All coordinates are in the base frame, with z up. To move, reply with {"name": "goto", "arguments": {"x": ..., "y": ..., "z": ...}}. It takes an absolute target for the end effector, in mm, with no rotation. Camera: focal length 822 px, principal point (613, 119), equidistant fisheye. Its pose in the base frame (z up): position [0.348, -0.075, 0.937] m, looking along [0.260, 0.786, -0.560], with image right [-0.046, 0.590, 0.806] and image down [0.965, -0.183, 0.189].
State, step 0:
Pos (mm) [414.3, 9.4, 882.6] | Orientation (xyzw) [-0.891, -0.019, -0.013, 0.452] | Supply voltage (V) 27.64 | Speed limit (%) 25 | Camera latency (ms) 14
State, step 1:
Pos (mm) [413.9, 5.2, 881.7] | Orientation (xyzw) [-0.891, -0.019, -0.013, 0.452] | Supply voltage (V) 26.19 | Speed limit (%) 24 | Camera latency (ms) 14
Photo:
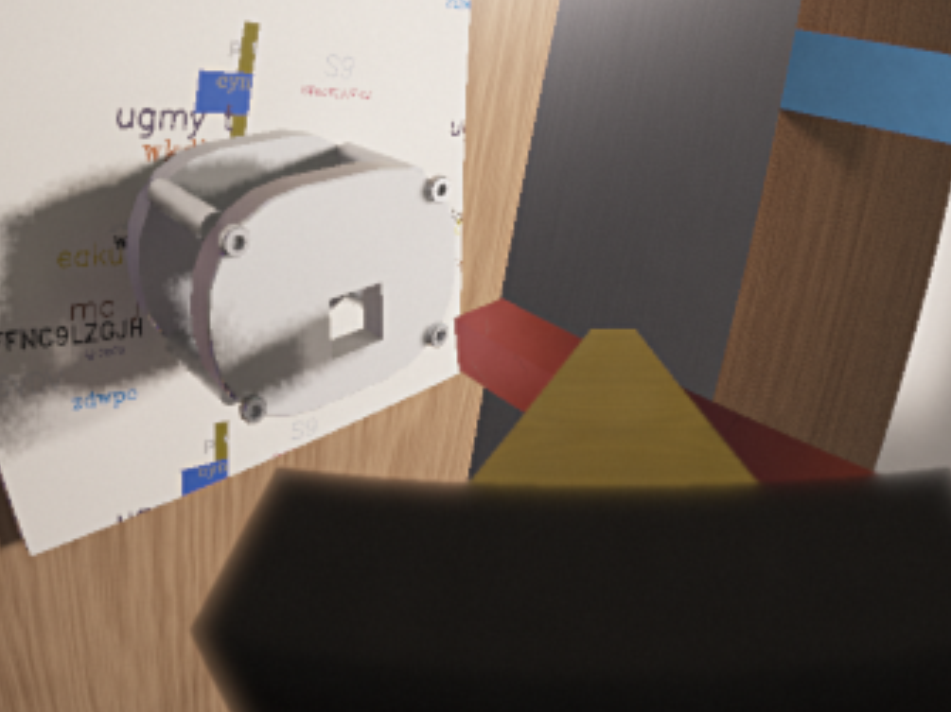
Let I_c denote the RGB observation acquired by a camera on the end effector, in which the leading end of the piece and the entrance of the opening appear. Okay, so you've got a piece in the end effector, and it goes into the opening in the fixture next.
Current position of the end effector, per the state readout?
[413.9, 5.2, 881.7]
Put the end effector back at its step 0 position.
{"name": "goto", "arguments": {"x": 414.3, "y": 9.4, "z": 882.6}}
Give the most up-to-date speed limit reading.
24%
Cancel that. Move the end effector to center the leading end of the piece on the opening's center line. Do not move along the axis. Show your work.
Now at [413.9, 5.2, 881.7]
Move by [0.1, -11.1, 0.0]
x: 413.9 + 0.1 = 414.0
y: 5.2 - 11.1 = -5.9
z: 881.7 + 0.0 = 881.7
=> {"name": "goto", "arguments": {"x": 414.0, "y": -5.9, "z": 881.7}}
